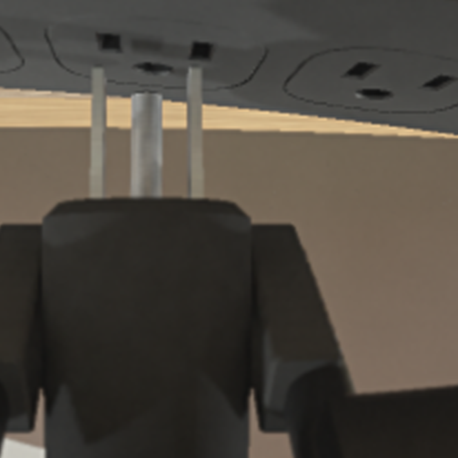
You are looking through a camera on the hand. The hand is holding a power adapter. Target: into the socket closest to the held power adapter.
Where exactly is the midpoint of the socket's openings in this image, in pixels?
(154, 58)
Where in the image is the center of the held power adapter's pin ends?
(146, 82)
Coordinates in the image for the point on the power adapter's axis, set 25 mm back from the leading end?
(146, 258)
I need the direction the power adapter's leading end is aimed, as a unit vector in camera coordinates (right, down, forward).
[0.00, -0.99, 0.11]
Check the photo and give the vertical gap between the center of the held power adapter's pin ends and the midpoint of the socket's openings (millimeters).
4.0 mm
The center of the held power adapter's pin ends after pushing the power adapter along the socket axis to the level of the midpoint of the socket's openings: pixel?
(149, 56)
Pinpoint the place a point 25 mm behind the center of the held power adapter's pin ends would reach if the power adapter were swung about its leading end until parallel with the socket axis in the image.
(130, 257)
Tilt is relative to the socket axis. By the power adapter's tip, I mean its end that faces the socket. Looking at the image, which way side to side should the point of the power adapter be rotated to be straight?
Right
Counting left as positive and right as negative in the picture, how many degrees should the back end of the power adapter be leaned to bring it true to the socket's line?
5.0°
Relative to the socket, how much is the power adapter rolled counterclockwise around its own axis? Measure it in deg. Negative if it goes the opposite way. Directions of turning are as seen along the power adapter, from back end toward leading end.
1.0
